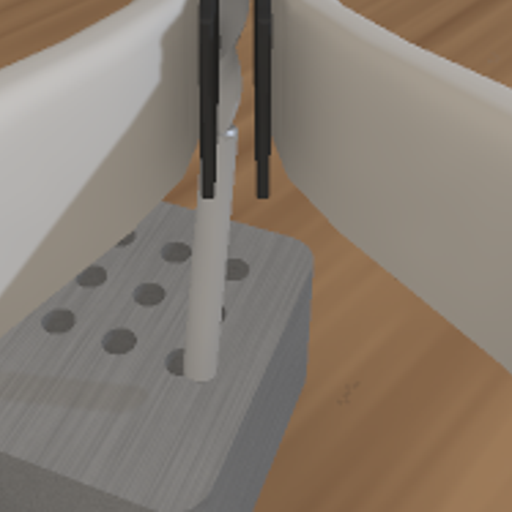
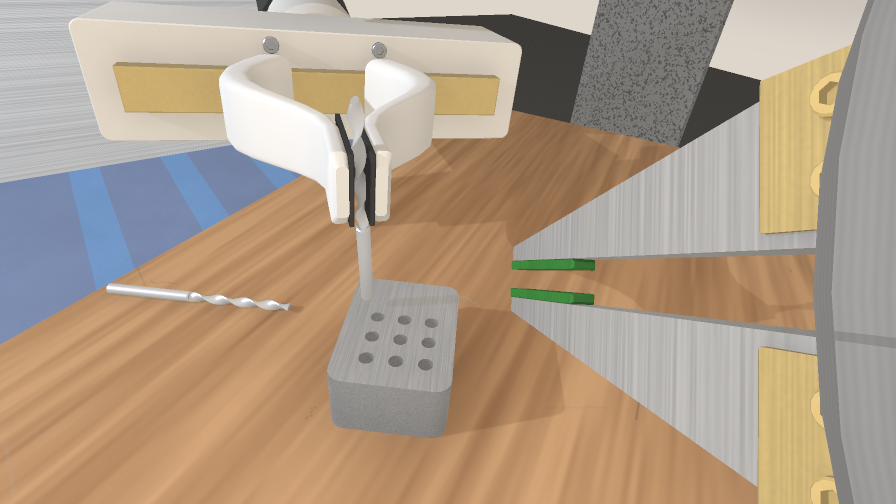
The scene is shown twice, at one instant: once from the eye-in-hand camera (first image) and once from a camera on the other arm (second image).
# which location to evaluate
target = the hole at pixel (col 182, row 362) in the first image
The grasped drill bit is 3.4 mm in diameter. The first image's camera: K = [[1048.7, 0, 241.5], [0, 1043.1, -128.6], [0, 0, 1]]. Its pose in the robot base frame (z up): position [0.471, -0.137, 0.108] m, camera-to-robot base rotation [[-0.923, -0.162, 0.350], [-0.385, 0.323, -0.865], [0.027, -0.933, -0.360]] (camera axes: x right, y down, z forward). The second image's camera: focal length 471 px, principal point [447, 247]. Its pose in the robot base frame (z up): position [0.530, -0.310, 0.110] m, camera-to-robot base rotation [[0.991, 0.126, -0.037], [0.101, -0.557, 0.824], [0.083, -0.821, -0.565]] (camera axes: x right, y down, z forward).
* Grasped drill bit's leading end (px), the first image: [199, 373]
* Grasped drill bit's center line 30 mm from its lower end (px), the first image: [223, 96]
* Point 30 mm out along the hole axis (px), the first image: [184, 126]
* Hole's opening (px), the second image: [377, 316]
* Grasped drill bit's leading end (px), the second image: [367, 296]
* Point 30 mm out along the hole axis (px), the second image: [377, 225]
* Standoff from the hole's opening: 4 mm
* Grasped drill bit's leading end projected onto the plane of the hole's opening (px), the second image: [367, 306]
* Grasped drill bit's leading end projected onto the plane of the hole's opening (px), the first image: [199, 400]
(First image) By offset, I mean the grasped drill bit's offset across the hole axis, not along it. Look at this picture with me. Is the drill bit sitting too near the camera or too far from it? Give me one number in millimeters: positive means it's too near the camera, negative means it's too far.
+5 mm
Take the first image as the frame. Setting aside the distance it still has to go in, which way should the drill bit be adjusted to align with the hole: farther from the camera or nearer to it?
Farther
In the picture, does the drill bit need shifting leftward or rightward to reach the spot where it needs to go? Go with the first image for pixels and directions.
It needs shifting leftward.
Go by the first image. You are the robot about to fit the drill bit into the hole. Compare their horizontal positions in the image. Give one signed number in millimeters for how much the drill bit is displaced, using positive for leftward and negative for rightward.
-2 mm
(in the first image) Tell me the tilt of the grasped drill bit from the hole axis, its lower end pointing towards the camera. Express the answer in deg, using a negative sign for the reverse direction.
11
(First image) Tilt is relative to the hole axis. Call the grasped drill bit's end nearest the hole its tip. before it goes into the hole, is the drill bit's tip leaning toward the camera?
yes
